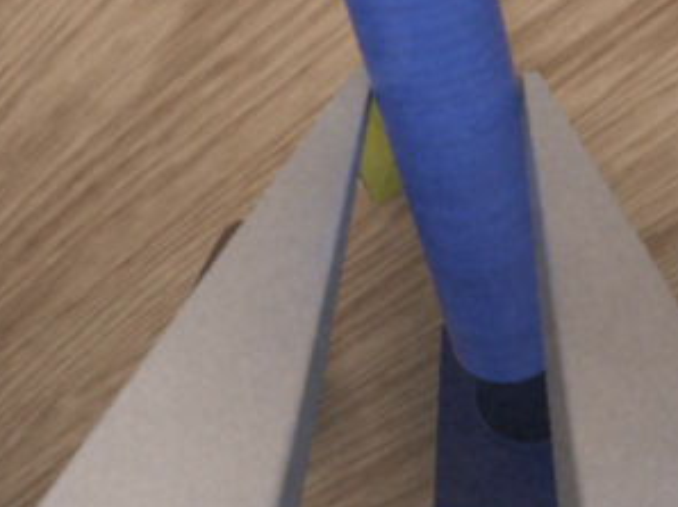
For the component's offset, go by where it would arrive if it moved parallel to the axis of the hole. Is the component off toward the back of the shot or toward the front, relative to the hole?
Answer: Toward the front

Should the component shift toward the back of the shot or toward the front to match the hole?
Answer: Toward the back

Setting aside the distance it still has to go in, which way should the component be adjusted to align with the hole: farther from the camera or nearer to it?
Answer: Farther

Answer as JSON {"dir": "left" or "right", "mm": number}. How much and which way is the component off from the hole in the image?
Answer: {"dir": "left", "mm": 1.7}
